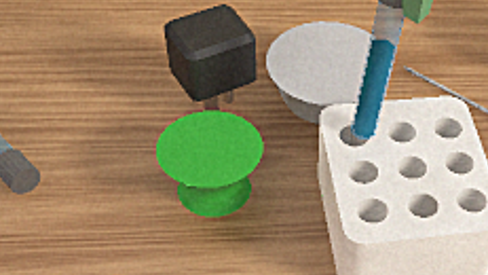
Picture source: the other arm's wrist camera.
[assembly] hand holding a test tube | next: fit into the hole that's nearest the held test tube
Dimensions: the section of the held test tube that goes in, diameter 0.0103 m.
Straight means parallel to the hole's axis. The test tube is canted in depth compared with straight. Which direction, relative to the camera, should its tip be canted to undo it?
Away from the camera
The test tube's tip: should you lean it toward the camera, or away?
away
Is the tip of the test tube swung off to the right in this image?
No.
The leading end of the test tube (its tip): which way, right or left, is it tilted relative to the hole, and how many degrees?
Left, 6.9°
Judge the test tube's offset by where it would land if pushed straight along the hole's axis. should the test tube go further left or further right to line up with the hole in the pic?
further left
